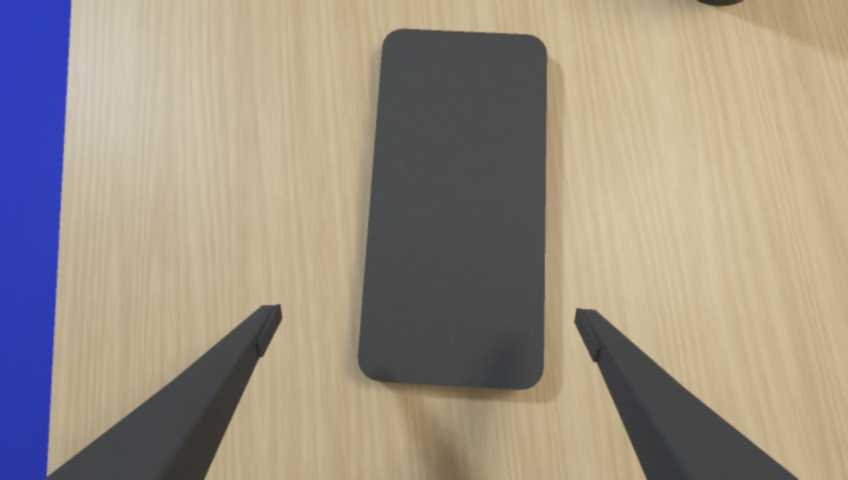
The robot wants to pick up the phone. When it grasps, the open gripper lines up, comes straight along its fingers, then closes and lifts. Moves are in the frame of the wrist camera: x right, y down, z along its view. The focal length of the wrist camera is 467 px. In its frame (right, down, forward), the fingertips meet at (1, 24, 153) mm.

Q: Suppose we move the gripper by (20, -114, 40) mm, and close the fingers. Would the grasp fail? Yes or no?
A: Yes
